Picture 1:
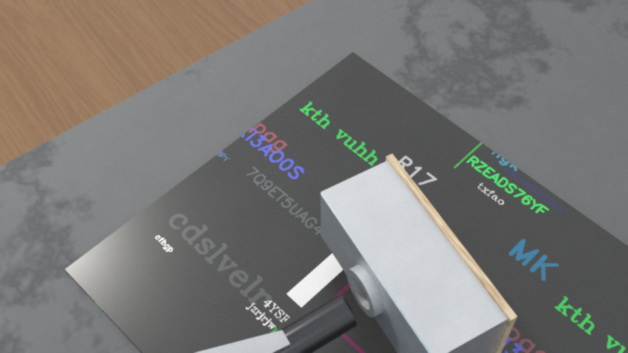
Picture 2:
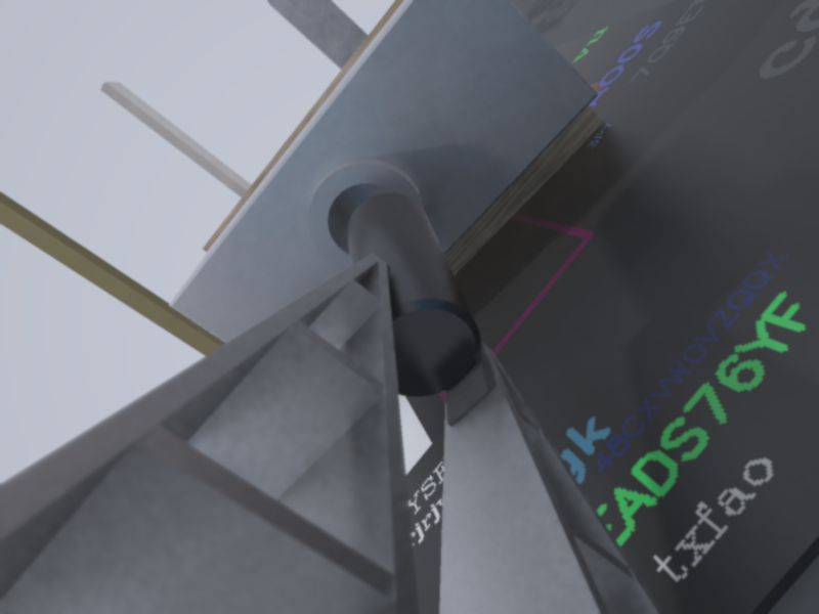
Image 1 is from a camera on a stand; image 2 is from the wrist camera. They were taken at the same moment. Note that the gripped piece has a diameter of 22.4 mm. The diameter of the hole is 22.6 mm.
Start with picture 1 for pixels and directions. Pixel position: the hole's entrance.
(360, 293)
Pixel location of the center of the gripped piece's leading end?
(349, 309)
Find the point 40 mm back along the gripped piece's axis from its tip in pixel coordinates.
(295, 342)
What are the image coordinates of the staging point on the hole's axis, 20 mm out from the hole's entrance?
(333, 307)
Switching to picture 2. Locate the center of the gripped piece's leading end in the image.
(388, 230)
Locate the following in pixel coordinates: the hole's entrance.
(367, 222)
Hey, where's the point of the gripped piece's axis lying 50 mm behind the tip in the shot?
(416, 327)
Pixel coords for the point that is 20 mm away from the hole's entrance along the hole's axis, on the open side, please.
(365, 246)
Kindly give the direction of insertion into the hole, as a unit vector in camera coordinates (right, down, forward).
[-0.05, -0.45, 0.89]
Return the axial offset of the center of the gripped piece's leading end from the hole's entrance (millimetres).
11 mm
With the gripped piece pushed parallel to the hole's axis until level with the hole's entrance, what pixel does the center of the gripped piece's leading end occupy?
(387, 218)
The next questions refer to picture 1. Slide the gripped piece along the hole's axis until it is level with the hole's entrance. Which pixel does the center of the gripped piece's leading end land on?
(363, 301)
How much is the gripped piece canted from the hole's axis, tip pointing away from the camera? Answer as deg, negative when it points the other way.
-6
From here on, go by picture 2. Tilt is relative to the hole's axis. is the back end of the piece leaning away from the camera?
yes
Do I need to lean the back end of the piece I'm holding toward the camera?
Yes.
